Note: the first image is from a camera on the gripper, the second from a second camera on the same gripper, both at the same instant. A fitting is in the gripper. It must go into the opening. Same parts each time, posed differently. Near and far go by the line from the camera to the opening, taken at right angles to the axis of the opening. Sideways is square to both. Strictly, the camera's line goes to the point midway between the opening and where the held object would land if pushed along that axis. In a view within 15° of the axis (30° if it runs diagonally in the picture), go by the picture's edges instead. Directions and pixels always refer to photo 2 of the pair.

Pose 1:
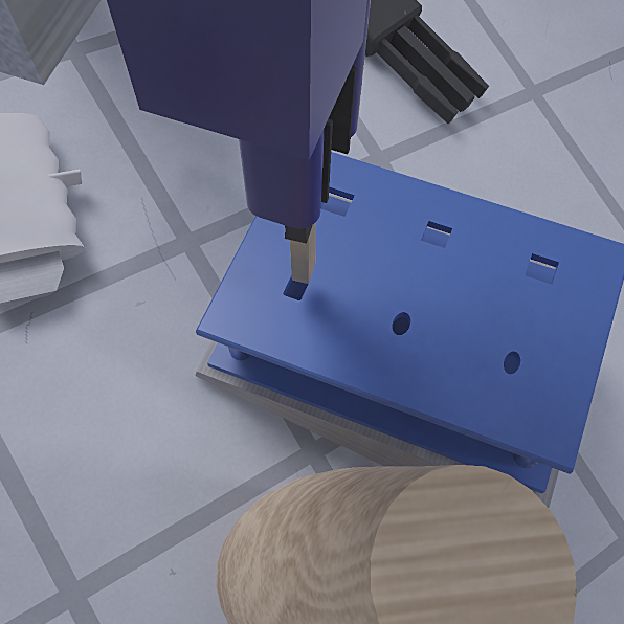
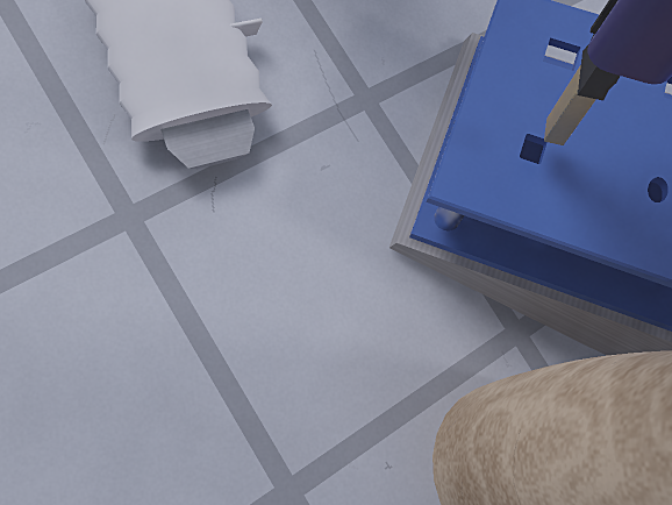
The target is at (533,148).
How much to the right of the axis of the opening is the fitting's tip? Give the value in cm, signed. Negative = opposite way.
0.14
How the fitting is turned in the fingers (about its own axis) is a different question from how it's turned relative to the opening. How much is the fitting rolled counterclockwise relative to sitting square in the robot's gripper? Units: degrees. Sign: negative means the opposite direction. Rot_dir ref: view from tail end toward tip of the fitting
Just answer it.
5

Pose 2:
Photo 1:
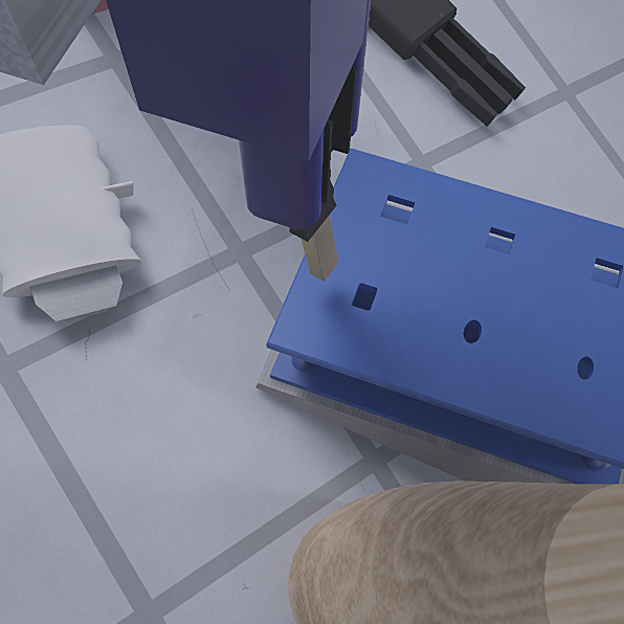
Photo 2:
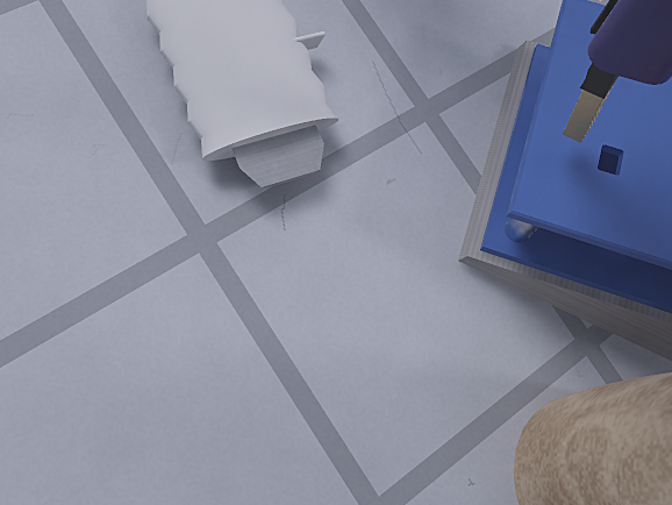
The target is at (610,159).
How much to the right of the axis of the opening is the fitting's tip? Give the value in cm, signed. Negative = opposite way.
-0.76
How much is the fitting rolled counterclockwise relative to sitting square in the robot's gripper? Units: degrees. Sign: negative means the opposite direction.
-16
